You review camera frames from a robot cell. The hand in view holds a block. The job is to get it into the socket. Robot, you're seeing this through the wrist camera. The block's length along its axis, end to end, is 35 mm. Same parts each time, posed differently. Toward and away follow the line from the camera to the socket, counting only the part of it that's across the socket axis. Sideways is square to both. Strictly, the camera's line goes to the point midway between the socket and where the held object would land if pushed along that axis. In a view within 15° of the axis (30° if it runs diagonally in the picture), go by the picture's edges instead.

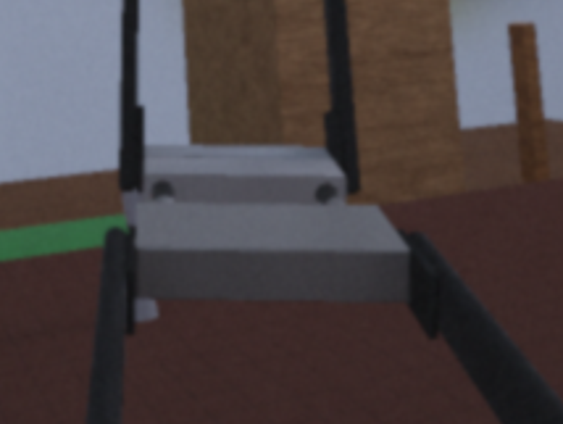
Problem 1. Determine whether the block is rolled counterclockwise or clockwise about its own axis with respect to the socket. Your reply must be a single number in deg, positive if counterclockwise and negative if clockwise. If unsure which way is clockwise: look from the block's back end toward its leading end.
0
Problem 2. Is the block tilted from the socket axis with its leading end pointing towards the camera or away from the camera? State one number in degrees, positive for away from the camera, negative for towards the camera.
0

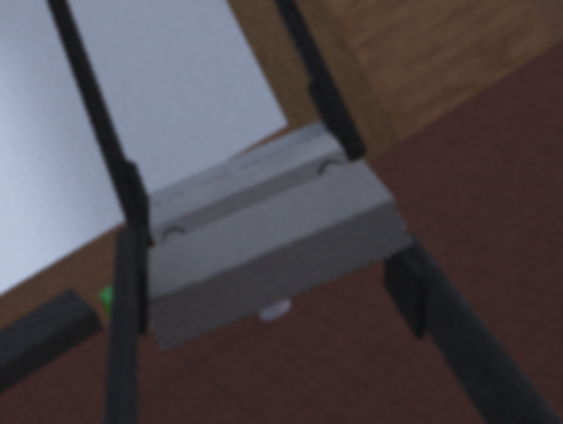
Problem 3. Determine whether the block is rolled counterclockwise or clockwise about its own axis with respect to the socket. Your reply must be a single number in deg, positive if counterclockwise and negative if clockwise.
0
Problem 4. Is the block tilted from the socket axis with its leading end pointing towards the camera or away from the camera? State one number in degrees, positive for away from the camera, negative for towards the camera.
0

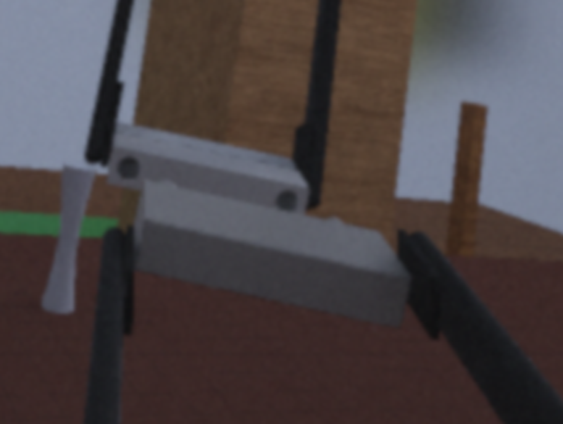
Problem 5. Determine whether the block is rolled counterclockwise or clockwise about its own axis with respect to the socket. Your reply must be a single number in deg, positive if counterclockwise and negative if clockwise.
0
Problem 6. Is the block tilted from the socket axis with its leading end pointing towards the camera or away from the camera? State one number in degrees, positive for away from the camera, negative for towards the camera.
1

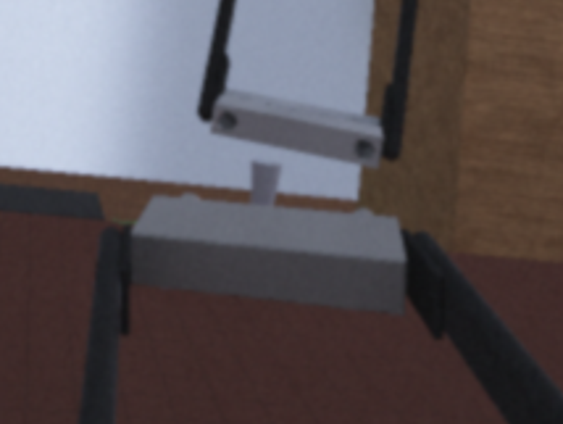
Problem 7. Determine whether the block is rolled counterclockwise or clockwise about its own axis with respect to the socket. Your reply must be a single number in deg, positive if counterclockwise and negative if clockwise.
7

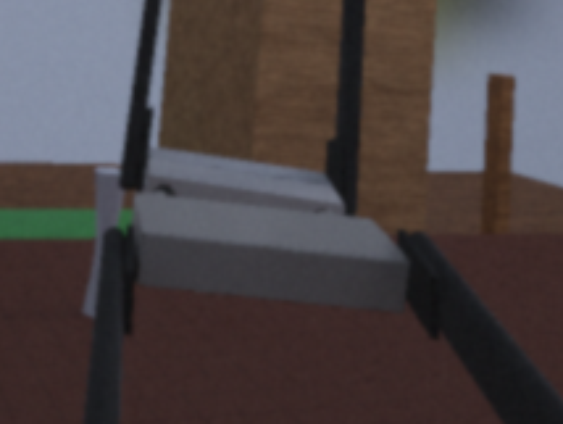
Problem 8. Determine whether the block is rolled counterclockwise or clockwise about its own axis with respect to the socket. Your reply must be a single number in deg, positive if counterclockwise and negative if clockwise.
1
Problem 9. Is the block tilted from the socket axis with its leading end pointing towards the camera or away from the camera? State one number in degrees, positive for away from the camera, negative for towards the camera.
1

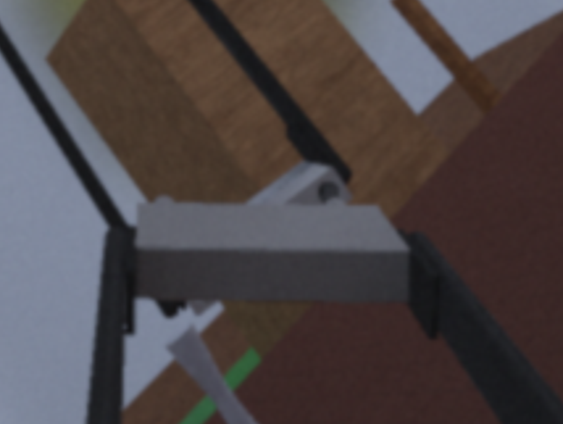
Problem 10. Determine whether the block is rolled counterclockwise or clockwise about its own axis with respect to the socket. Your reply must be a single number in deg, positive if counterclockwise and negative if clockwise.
-33
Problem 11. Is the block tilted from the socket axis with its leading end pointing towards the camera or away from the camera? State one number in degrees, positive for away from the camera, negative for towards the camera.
0

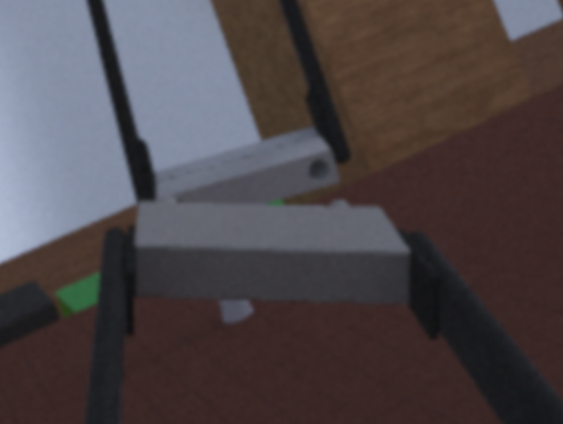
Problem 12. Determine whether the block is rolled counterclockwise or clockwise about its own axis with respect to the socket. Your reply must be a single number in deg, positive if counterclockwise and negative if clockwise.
-17

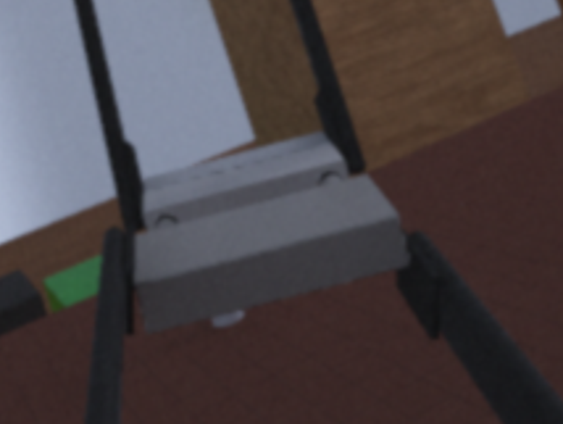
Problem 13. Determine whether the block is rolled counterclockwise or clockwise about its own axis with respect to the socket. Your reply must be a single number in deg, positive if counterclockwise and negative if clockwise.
0
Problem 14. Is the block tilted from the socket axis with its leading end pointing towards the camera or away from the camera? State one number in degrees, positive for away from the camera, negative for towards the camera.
0
